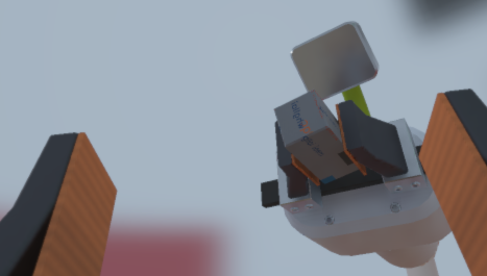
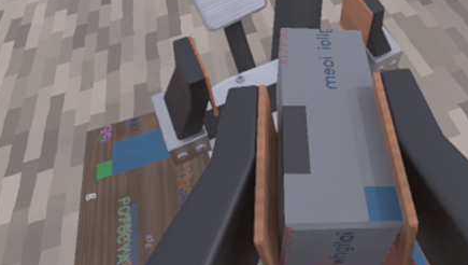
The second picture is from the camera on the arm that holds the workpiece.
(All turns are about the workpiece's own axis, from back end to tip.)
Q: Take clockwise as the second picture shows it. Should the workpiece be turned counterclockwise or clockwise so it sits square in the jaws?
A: counterclockwise
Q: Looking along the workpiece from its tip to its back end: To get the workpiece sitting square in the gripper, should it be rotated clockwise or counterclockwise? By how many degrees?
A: 11° clockwise
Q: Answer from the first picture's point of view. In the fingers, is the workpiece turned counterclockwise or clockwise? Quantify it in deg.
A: 11° counterclockwise
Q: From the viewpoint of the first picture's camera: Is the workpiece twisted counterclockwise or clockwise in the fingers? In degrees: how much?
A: 11° counterclockwise
